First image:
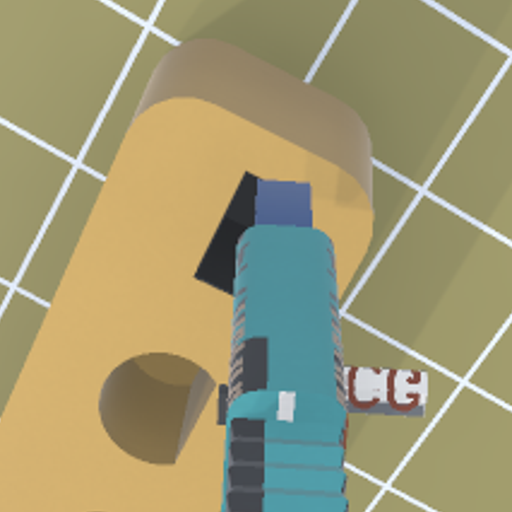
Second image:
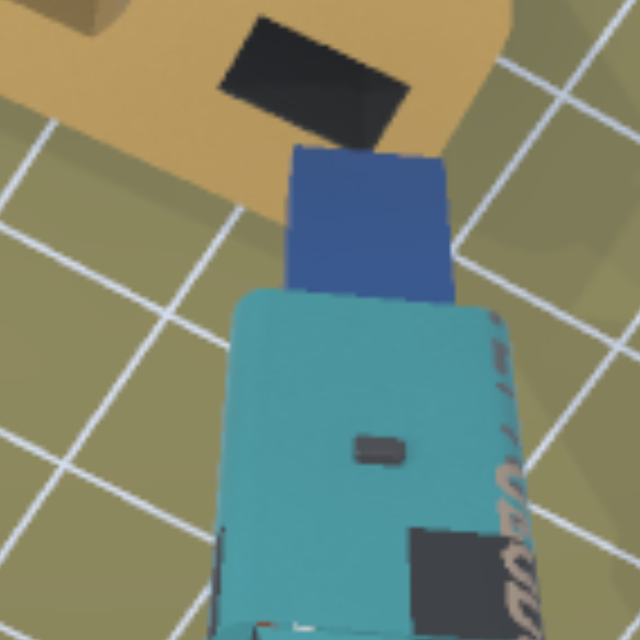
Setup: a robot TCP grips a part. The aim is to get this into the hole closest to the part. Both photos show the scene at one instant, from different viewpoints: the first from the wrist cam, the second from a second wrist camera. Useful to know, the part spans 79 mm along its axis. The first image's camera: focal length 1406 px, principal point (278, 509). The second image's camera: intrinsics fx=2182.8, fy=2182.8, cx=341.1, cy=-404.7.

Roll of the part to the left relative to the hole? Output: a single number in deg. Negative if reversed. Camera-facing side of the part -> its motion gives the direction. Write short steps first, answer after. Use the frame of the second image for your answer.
Across its leading end, its midline runs from (293, 173) to (436, 186)
Matched to the hole, that would run from (301, 150) to (427, 209)
So it's rolled about 22° to the left
=> 22
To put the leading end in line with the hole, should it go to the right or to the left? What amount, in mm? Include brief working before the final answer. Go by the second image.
Leading end at (364, 180), hole at (314, 87)
Gap along the axis ≈ 8.1 mm
Pushed straight in, it lands at (361, 130)
Its miss has a component of 44.5 px to the right
Scale that way ≈ 11.74 px/mm
Offset = 44.5 / 11.74 = 3.8 mm
=> Left, 3.8 mm
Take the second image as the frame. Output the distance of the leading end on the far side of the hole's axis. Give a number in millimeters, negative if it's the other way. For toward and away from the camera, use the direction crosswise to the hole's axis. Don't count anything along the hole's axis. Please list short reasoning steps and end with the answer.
The second image: leading end at (364, 180), hole at (314, 87)
The first image: leading end at (280, 232), hole at (249, 239)
Let g be the gap along the axis, d the offset away from the second image's camera, and s the offset to the right in the second image
s ≈ 3.8 mm
In the second image it looks 7.5 mm out along the axis: 0.47 g + 0.88 d - 0.02 s = 7.5
In the first image it looks 3.2 mm across the axis (right is positive): 0.97 d - 0.25 s = 3.2
Solving: g = 8.1 mm, d = 4.3 mm
=> 4.3
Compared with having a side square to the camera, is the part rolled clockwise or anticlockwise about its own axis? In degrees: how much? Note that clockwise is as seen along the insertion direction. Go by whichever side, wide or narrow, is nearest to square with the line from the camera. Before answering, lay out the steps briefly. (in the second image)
Across its leading end, its midline runs from (293, 173) to (436, 186)
Square to the camera, that would run from (292, 181) to (436, 178)
So it's rolled about 7° clockwise
=> Clockwise, 7°
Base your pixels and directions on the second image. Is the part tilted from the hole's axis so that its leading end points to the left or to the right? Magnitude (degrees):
Right, 2°
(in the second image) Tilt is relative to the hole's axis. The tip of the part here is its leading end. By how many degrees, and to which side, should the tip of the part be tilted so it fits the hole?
2° to the left
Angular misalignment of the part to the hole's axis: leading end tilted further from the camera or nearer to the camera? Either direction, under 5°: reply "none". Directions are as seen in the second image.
none
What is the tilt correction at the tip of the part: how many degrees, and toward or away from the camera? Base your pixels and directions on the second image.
3° away from the camera
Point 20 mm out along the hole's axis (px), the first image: (236, 312)
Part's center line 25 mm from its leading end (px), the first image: (280, 337)
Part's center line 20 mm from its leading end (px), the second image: (367, 334)
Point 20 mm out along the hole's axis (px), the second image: (318, 214)
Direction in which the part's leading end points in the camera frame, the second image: [0.00, -0.31, 0.95]
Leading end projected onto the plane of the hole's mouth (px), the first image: (283, 206)
